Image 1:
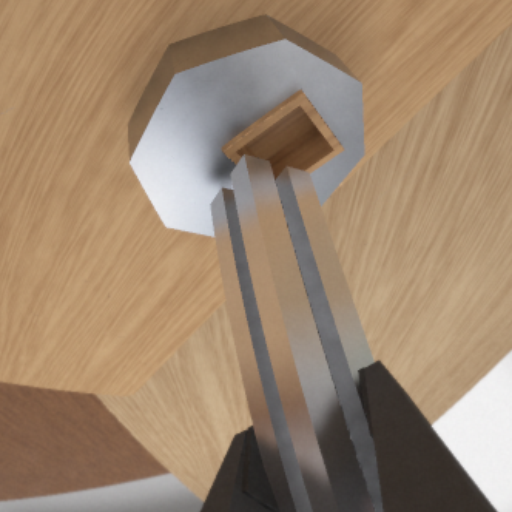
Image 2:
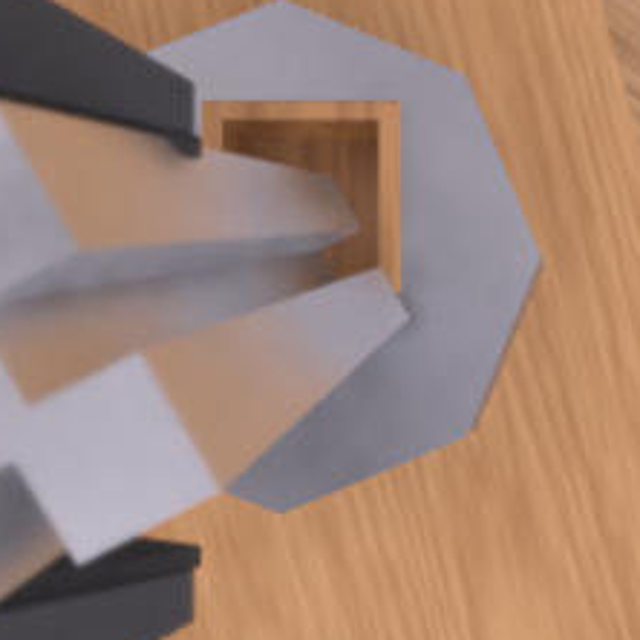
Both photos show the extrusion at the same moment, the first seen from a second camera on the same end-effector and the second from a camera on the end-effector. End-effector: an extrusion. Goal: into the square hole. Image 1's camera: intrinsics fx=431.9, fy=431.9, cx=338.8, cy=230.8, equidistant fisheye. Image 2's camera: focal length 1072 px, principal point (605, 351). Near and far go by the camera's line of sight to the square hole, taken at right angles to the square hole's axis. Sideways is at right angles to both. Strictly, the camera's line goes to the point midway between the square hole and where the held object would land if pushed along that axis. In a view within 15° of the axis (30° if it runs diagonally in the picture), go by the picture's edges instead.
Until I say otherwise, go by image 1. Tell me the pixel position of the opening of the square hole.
(287, 150)
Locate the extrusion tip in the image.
(259, 188)
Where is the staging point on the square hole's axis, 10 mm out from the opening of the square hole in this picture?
(295, 166)
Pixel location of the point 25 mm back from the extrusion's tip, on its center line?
(271, 239)
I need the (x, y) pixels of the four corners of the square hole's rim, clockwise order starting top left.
(235, 151), (300, 105), (334, 150), (276, 190)
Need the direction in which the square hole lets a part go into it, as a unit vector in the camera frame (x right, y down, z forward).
[-0.39, -0.72, 0.58]
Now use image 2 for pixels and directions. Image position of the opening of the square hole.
(300, 196)
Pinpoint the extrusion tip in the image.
(300, 284)
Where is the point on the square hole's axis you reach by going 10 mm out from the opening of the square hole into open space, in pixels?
(287, 188)
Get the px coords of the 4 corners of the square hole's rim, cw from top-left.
(221, 119), (378, 119), (378, 274), (221, 274)
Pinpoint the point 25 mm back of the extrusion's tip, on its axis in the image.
(269, 293)
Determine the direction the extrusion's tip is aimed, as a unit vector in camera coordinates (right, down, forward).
[-0.08, -0.12, 0.99]
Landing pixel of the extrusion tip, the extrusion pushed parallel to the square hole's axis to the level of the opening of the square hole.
(308, 286)
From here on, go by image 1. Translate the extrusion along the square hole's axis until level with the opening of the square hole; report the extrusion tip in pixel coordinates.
(254, 177)
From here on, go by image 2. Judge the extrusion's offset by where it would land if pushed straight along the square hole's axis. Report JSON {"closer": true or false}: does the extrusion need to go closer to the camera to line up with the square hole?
{"closer": false}
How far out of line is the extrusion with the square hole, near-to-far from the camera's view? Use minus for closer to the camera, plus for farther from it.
-9 mm
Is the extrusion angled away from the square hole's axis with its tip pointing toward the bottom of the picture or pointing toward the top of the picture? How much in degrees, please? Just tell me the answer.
6 deg up
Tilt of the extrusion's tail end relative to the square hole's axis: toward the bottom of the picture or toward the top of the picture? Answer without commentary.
down
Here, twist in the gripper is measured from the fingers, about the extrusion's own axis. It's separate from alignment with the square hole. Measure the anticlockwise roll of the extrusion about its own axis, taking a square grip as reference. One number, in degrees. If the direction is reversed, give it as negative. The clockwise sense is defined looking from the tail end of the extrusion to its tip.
27
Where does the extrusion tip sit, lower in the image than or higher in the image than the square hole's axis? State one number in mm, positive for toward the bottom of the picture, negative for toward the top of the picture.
15
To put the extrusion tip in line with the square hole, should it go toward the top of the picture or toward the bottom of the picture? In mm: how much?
15 mm up
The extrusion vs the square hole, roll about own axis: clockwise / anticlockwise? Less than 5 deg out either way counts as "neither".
anticlockwise
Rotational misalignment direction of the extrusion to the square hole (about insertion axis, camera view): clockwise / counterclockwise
counterclockwise
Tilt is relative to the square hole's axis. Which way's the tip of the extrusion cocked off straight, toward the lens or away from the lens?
Away
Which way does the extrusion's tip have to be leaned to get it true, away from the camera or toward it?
Toward
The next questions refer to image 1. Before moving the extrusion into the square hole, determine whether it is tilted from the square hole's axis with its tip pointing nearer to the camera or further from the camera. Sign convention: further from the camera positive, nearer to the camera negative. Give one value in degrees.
-4
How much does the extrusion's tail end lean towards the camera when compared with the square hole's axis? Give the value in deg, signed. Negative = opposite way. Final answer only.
-4
